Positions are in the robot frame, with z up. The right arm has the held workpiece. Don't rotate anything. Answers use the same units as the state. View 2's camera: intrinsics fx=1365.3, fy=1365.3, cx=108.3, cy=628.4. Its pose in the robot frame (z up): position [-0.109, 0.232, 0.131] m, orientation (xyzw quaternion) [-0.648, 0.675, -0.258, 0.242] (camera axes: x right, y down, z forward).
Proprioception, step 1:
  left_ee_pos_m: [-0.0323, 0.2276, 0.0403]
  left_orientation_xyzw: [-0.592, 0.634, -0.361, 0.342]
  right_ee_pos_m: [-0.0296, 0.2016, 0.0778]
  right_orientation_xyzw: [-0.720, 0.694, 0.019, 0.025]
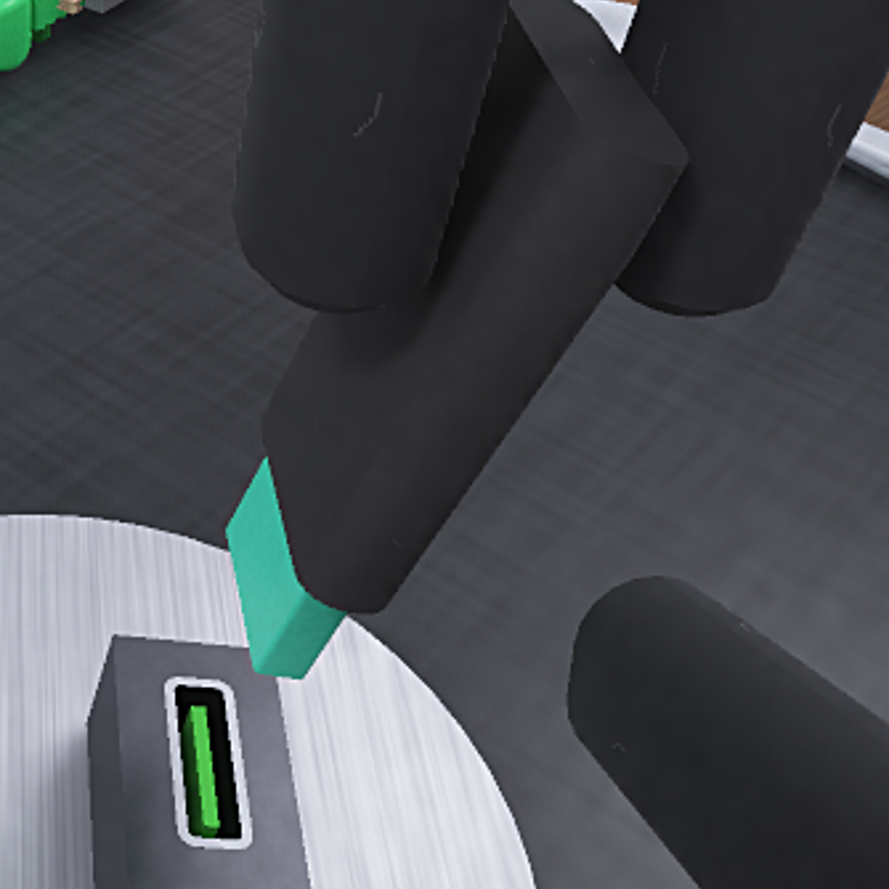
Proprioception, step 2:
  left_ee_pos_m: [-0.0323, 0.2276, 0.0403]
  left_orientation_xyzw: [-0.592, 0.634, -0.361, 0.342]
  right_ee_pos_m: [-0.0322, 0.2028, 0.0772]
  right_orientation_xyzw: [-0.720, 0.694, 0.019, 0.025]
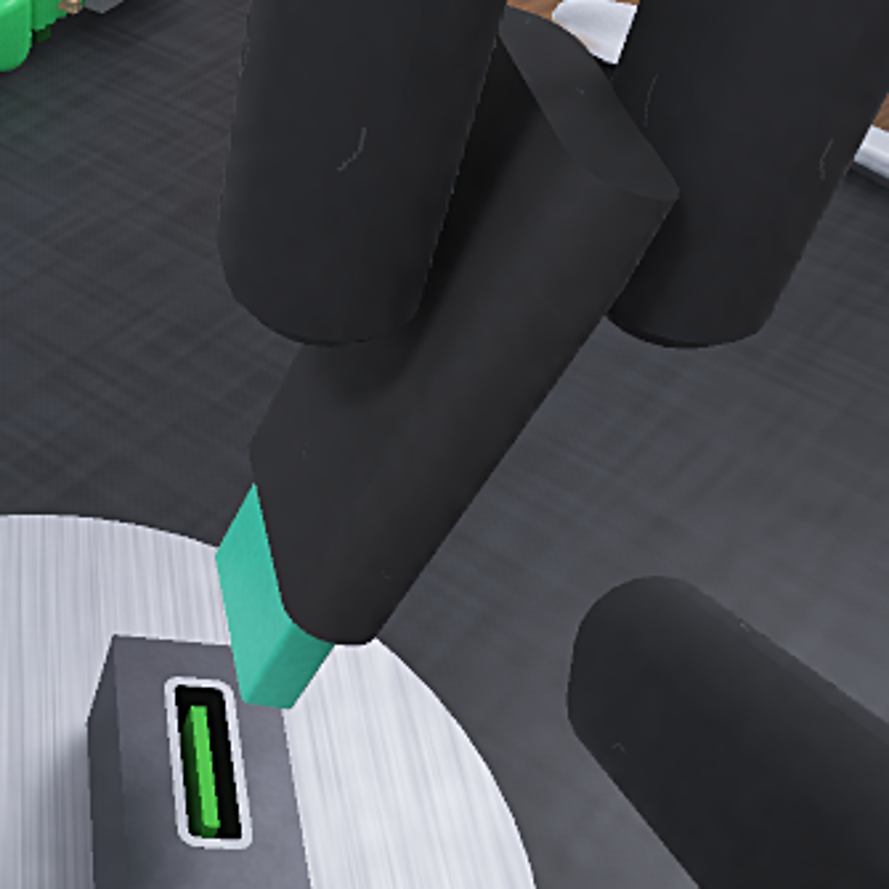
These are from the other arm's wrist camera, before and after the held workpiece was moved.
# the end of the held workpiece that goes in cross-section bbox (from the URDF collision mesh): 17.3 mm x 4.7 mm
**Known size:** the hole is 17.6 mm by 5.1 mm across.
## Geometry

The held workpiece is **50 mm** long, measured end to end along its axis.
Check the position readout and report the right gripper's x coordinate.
-0.0322 m
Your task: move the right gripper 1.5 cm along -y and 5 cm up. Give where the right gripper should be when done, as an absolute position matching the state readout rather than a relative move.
[-0.0322, 0.1878, 0.1272]
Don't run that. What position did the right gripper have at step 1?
[-0.0296, 0.2016, 0.0778]
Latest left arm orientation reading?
[-0.592, 0.634, -0.361, 0.342]
